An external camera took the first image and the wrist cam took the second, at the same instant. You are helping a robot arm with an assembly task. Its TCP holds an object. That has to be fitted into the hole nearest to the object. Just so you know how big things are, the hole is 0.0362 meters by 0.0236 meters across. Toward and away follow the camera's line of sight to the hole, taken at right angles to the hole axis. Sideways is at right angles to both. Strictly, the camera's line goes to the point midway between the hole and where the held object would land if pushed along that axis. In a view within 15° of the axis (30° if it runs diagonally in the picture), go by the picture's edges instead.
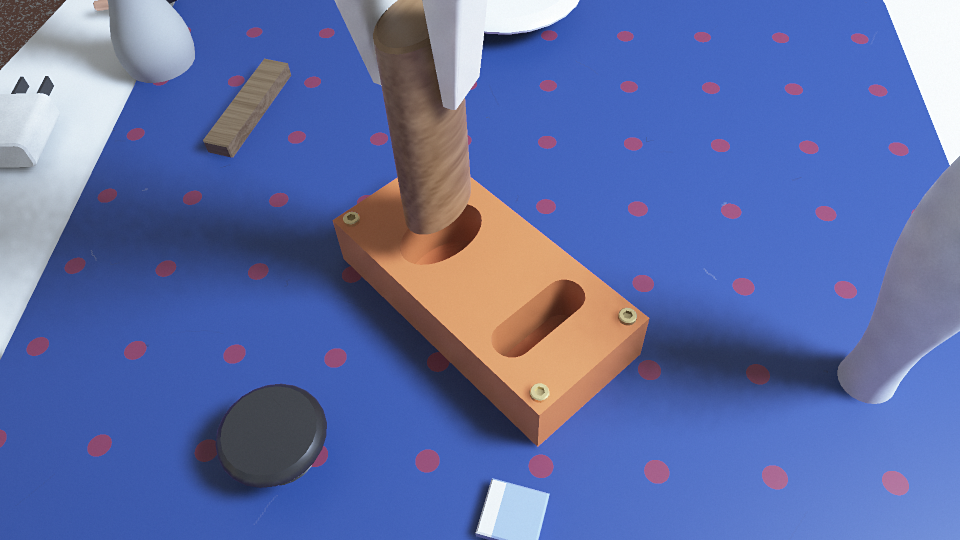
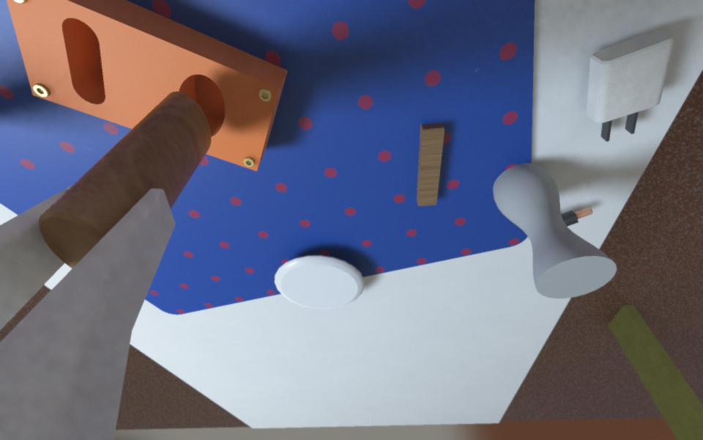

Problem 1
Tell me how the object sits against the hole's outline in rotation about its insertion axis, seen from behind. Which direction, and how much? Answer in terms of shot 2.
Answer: Counterclockwise, 19 degrees

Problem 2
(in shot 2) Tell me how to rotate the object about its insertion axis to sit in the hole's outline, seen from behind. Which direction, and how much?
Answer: Clockwise, 19 degrees
